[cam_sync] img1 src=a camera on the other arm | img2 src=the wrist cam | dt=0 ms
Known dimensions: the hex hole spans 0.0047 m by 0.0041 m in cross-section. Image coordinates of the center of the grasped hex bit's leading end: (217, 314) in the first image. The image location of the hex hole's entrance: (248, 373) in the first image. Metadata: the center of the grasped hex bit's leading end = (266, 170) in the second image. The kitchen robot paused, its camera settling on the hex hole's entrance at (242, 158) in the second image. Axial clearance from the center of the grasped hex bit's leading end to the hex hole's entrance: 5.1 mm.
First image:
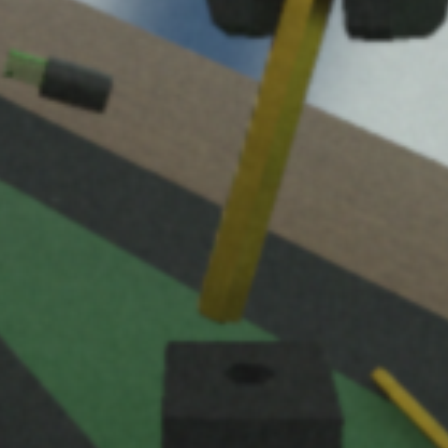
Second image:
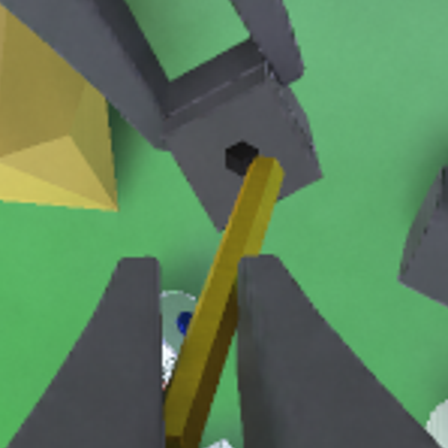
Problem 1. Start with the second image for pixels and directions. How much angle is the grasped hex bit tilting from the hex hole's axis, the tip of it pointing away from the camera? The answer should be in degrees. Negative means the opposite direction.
-6
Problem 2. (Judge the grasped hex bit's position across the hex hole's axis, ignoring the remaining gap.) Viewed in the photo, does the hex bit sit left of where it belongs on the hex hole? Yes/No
No
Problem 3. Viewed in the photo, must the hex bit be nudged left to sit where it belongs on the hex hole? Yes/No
Yes
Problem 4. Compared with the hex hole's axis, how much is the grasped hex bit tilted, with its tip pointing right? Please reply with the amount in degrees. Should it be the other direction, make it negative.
13
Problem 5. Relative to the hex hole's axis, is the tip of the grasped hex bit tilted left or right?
right
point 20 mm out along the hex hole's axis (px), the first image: (252, 151)
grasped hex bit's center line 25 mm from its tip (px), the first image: (297, 38)
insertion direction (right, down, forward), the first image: [-0.01, 0.97, 0.24]
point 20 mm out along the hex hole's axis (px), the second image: (247, 231)
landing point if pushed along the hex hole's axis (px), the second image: (264, 153)
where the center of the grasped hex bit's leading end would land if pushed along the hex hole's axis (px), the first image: (217, 369)
